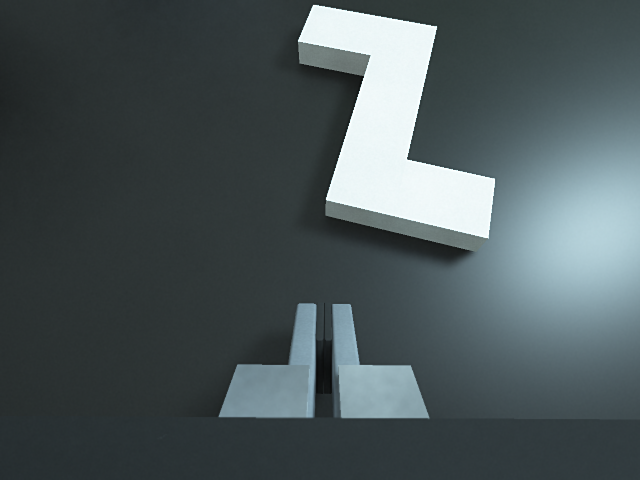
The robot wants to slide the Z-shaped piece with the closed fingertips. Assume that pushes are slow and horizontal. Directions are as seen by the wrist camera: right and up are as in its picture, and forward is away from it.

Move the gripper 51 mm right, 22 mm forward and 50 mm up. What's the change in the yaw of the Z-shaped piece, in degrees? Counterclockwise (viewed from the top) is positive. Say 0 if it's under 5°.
19
